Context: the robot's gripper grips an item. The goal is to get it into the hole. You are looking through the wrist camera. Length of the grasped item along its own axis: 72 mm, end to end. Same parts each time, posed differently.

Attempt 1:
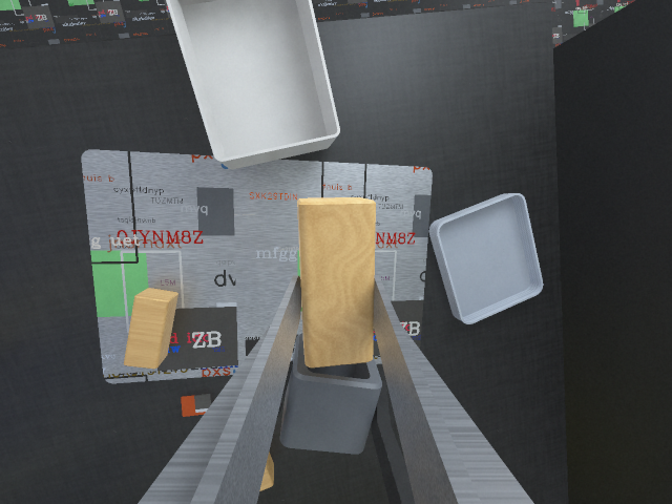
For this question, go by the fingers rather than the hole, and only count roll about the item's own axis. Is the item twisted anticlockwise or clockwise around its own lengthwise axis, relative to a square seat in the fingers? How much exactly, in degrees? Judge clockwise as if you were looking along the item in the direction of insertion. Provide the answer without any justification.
Anticlockwise, 8°
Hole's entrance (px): [337, 356]

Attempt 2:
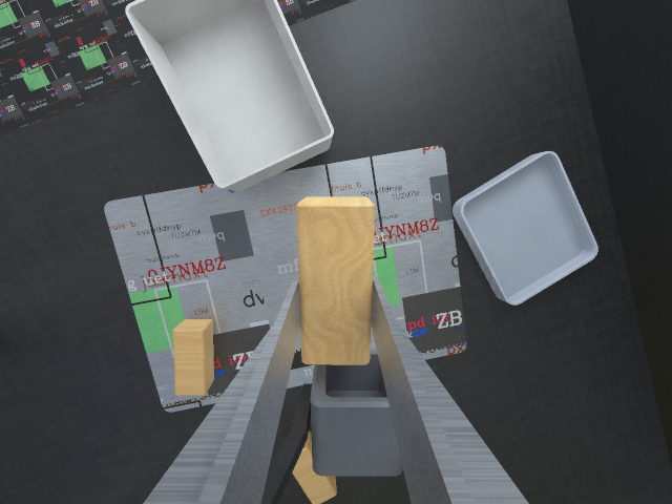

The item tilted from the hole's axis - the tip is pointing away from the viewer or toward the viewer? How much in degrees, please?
0°

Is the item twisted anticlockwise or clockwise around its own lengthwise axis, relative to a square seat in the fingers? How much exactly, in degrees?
Clockwise, 1°
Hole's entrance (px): [357, 373]

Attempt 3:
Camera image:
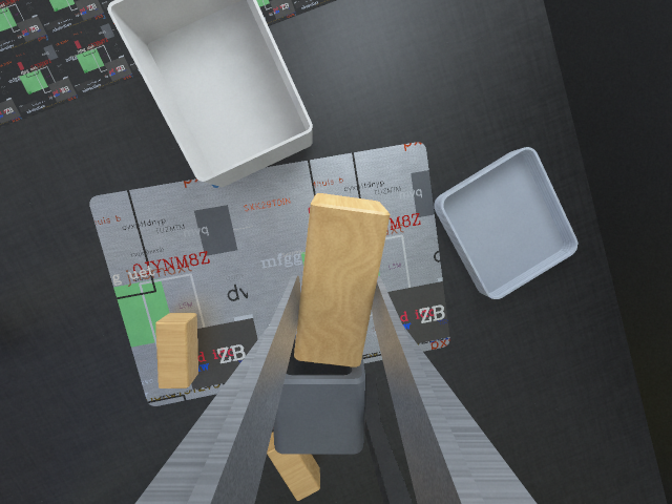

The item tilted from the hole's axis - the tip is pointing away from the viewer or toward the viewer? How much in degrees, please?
Away, 4°

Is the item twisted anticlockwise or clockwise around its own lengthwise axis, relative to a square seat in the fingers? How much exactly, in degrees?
0°
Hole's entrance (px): [319, 354]

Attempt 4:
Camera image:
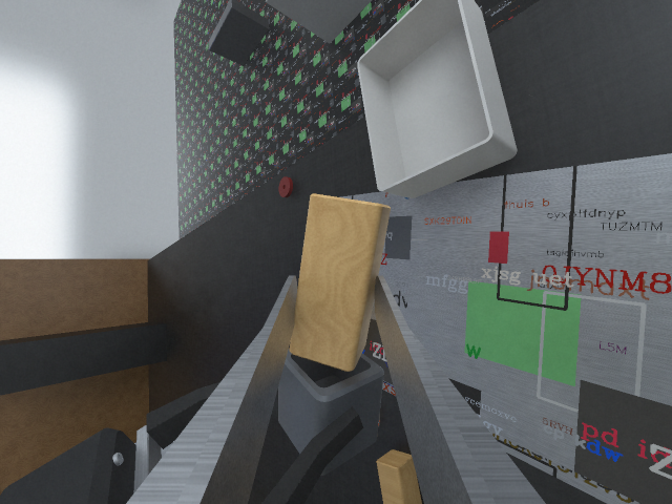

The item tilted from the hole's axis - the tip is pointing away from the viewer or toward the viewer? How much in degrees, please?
Toward, 4°

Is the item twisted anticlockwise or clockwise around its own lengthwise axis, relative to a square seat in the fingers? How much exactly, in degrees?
Clockwise, 17°
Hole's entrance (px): [330, 360]

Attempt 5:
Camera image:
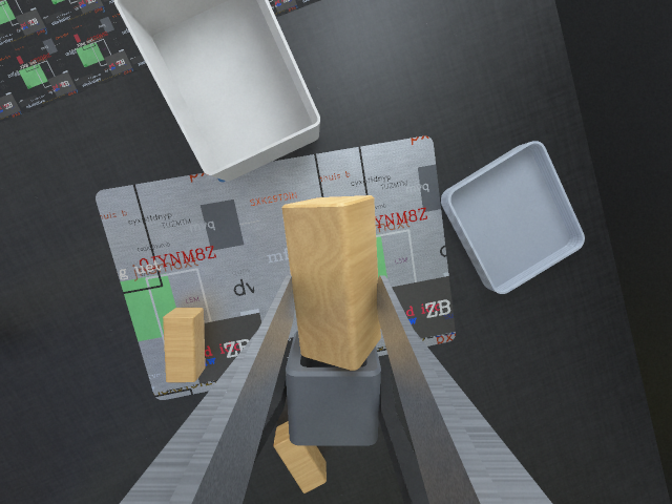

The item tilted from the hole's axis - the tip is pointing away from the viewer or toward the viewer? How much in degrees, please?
Toward, 1°

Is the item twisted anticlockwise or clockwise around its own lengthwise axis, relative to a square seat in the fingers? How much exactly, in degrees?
Clockwise, 30°
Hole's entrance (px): [333, 347]

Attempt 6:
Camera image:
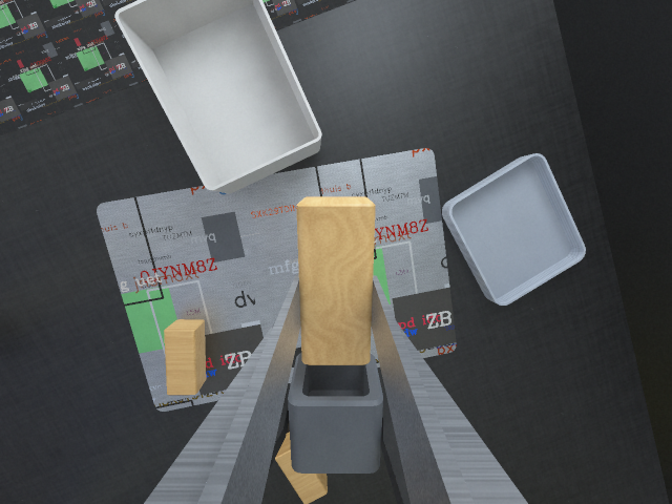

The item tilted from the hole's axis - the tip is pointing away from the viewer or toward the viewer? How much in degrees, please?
0°

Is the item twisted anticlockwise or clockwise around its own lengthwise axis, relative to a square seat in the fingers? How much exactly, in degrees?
0°
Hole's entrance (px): [335, 373]

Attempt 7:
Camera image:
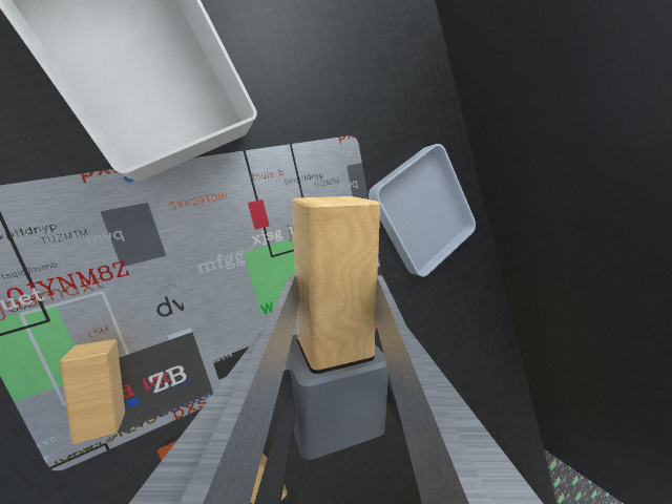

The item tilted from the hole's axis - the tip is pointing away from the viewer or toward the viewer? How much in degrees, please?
0°

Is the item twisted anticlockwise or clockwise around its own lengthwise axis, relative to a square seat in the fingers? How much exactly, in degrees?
Anticlockwise, 21°
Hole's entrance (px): [333, 347]

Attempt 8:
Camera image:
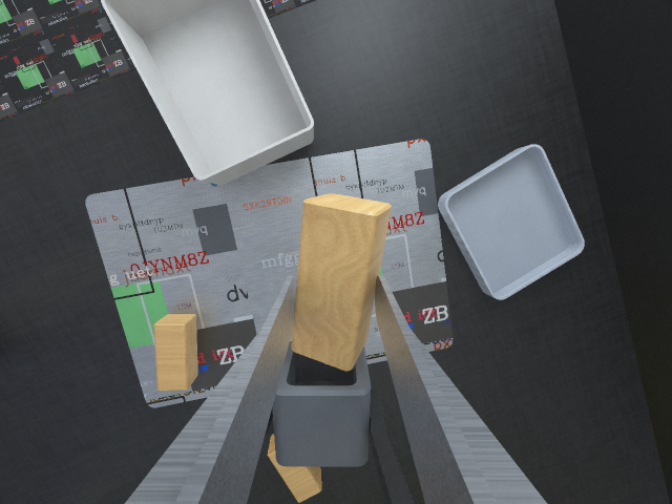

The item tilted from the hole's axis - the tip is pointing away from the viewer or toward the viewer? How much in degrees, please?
Away, 4°

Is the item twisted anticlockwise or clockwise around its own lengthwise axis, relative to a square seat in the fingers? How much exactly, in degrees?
Clockwise, 21°
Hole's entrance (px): [322, 362]
